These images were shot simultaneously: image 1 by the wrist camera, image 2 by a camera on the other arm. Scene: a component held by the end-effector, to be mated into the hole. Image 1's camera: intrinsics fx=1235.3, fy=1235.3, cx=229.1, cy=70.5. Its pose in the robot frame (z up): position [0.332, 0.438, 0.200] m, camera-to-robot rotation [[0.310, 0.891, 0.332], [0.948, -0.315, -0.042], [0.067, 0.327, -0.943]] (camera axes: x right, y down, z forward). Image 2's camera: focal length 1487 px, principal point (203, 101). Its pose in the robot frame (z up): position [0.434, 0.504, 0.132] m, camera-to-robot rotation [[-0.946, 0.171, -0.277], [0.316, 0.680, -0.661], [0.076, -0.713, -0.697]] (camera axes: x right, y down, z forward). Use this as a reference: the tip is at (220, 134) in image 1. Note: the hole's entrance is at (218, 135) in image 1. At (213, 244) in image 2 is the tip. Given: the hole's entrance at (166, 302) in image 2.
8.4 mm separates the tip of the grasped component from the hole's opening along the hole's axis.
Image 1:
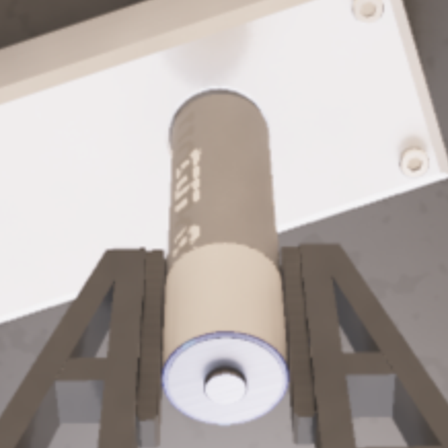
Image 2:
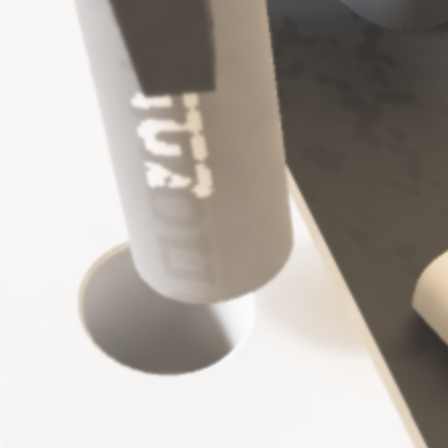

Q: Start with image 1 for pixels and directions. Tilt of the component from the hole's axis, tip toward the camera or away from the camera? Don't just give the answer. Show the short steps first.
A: If it were straight, the component would be seen about 22° from end-on
It's seen about 34° from end-on
Its rear end leans 34 - 22 = 12° away from the camera, so its tip points toward the camera
Answer: toward
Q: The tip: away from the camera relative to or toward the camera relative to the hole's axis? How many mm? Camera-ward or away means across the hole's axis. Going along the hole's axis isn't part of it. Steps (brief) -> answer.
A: Image 1: tip at (220, 134), hole at (218, 135)
Image 2: tip at (213, 244), hole at (166, 302)
Let g be the gap along the axis, d the offset away from image 1's camera, and s the offset to the right in image 1
s ≈ 0.4 mm
In image 1 it looks -0.2 mm out along the axis: 0.38 g + 0.92 d = -0.2
In image 2 it looks 5.4 mm out along the axis: 0.62 g - 0.16 d - 0.77 s = 5.4
Solving: g = 8.3 mm, d = -3.6 mm
Answer: toward, 3.6 mm
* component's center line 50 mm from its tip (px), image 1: (225, 381)
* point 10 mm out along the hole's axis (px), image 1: (222, 161)
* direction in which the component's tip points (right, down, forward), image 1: [-0.02, -0.51, 0.86]
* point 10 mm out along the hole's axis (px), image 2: (173, 231)
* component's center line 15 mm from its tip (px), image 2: (191, 118)
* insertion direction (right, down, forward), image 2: [-0.08, 0.71, 0.70]
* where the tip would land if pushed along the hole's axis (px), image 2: (206, 303)
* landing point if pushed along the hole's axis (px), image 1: (217, 113)
